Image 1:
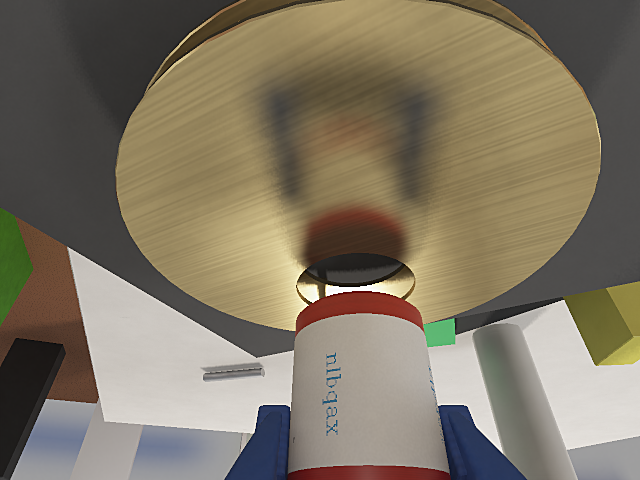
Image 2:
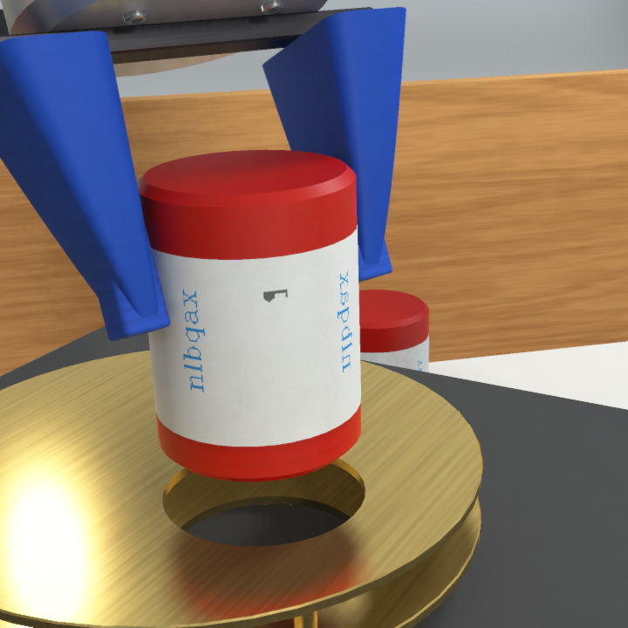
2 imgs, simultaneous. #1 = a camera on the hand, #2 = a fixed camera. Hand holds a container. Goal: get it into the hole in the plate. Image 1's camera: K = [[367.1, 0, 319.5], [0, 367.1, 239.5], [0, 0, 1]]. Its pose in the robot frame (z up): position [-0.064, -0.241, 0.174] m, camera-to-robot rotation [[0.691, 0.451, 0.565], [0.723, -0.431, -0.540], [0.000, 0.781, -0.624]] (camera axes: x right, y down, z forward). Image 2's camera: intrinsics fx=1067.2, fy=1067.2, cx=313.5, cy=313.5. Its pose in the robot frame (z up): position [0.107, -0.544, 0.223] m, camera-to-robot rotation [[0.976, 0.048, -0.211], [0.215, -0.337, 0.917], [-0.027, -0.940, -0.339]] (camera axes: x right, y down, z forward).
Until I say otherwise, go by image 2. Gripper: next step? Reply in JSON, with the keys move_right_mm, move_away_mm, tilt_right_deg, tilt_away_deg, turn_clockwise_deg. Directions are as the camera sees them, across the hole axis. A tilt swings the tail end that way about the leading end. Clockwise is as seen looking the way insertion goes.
{"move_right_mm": 0.2, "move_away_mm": -0.4, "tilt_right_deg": 0, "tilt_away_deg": 0, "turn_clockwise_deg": 0}
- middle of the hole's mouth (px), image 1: [355, 288]
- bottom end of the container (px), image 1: [357, 319]
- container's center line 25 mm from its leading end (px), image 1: [361, 385]
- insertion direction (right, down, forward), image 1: [0.00, -0.78, 0.62]
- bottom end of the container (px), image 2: [260, 436]
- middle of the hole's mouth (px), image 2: [264, 491]
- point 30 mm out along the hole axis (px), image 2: [258, 378]
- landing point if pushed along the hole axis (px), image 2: [263, 490]
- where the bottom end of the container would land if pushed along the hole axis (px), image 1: [355, 287]
